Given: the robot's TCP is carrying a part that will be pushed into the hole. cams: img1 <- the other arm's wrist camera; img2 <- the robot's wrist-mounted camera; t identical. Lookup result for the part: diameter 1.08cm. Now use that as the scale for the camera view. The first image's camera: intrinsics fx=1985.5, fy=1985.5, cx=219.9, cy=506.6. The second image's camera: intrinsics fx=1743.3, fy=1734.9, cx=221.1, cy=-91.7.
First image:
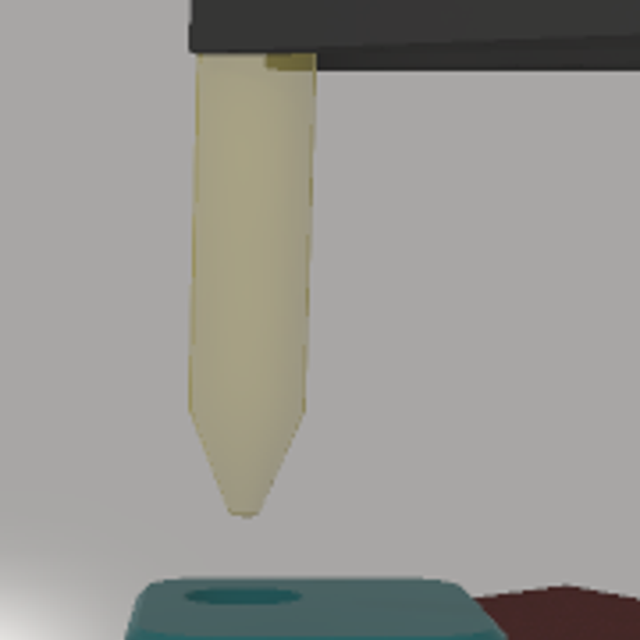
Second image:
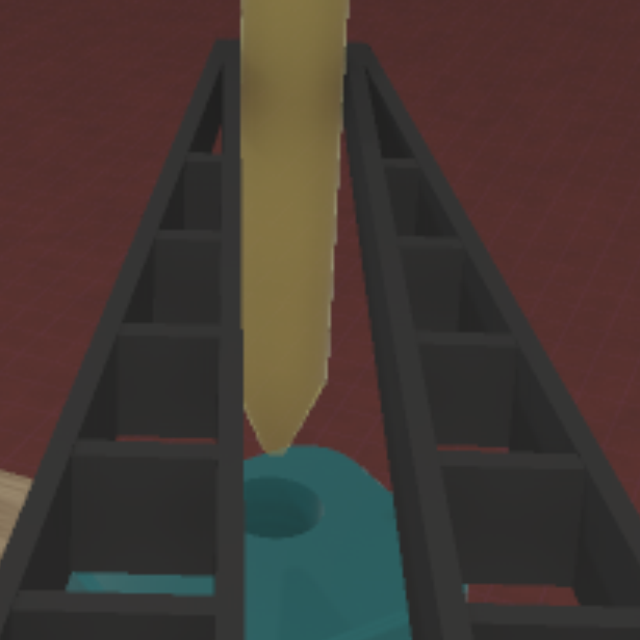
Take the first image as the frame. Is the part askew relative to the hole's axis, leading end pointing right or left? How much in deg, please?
left, 1.6°

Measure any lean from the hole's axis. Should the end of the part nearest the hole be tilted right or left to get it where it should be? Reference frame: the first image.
right

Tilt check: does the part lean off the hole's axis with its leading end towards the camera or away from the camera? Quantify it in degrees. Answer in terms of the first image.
away, 1.2°

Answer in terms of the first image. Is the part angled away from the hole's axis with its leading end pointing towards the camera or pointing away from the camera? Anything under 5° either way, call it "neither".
neither
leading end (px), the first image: [243, 514]
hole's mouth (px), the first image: [243, 596]
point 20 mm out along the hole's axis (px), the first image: [243, 381]
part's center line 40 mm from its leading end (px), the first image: [256, 76]
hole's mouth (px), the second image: [272, 506]
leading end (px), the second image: [274, 448]
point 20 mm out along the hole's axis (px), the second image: [279, 349]
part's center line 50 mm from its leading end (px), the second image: [293, 33]
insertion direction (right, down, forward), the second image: [-0.03, 0.96, 0.28]
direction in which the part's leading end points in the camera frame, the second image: [-0.03, 0.95, 0.31]
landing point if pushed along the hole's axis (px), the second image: [271, 507]
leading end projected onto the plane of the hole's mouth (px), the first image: [243, 596]
